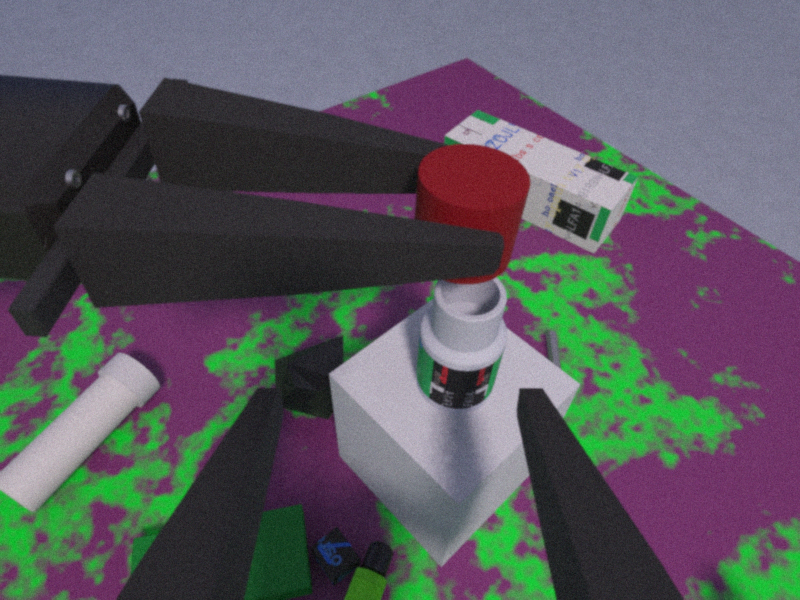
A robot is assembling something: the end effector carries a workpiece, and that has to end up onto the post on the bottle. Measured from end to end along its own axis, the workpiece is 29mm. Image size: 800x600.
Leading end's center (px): [461, 249]
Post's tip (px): [470, 292]
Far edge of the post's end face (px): [474, 267]
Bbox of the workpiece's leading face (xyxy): [411, 218, 510, 285]
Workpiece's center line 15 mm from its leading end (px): [467, 212]
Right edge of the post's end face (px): [505, 298]
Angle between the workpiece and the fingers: 90°
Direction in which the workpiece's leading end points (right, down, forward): [-0.05, 0.68, 0.73]
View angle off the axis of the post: 42°
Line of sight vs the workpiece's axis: 49°
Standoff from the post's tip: 20.1 mm
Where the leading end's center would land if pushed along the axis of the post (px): [454, 291]

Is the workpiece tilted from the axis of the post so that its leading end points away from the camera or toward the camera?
Toward
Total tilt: 3°
